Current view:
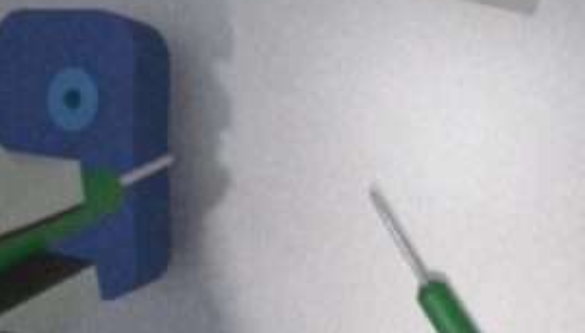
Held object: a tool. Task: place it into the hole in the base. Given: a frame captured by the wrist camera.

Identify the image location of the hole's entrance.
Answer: [72, 99]

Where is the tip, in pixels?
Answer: [174, 156]

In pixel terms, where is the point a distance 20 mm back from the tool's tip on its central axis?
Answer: [124, 180]

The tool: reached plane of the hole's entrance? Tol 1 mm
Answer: yes

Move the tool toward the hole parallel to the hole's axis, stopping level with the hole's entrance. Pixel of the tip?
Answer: [174, 156]

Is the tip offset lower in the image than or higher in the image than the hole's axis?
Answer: lower

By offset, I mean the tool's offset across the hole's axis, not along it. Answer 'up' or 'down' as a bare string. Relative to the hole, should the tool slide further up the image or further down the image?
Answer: up

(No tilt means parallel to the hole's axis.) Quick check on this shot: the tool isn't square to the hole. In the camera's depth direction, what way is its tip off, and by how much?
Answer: Toward the camera, 5°

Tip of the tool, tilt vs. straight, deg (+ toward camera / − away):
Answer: 5°

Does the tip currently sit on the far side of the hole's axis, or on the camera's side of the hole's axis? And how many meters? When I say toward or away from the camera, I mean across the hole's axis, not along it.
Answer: 0.0254 m to the camera's side

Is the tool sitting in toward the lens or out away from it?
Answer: in

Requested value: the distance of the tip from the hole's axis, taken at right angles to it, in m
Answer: 0.0278
